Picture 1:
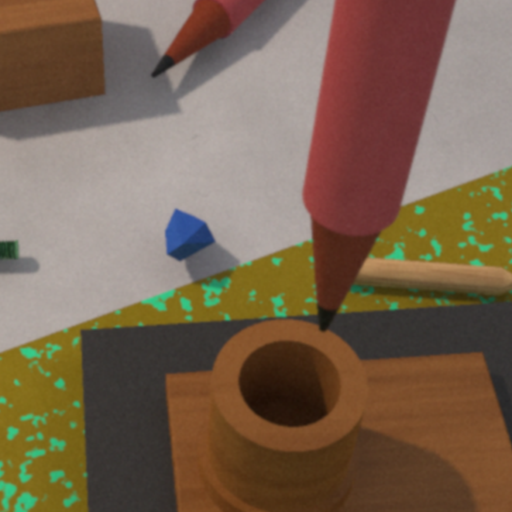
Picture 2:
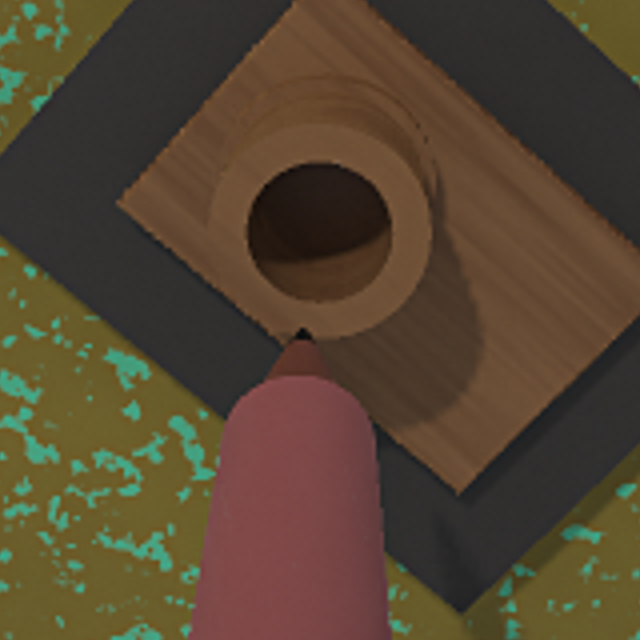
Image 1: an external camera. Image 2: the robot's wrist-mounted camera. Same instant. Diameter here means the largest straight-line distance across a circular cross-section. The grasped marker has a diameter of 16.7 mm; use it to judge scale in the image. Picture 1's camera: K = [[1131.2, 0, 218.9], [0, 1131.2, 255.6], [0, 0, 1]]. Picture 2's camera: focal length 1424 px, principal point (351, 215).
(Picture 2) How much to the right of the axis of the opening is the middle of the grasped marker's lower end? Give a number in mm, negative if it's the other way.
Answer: -0.5
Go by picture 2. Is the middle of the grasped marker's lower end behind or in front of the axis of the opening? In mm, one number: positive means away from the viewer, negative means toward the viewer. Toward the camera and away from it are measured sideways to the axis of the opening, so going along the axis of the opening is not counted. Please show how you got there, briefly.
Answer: Picture 2: leading end at (303, 333), opening at (319, 233)
Picture 1: leading end at (323, 328), opening at (289, 382)
Let g be the gap along the axis, d the offset away from picture 2's camera, and s the offset to the right in picture 2
s ≈ -0.5 mm
In picture 2 it looks 13.5 mm out along the axis: 0.27 g + 0.96 d = 13.5
In picture 1 it looks 11.3 mm out along the axis: 0.55 g - 0.53 d + 0.65 s = 11.3
Solving: g = 27.3 mm, d = 6.4 mm
=> 6.4
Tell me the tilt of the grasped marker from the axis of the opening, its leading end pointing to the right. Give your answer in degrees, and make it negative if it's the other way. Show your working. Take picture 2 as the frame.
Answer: Leading end at (303, 333)
50 mm back along its center line: (296, 505)
If it were straight, that would be at (279, 505)
The difference has a component of 16.0 px to the right
At about 10.13 px/mm, that's 16.0 / 10.13 = 1.6 mm
Its tail end leans asin(1.6 / 50) = 2° that way, so its leading end points to the left
=> -2
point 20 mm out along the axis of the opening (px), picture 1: (298, 327)
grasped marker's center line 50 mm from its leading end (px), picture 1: (364, 139)
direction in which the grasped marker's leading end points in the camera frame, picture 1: [-0.06, 0.65, 0.76]
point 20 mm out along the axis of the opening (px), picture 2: (314, 273)
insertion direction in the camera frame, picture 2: [0.01, -0.26, 0.97]
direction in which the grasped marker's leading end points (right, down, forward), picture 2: [-0.02, -0.26, 0.97]
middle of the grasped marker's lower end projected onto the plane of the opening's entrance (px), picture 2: (311, 273)
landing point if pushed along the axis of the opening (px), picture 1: (308, 403)
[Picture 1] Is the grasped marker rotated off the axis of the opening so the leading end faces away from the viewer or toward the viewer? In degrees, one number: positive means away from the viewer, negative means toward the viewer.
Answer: -2
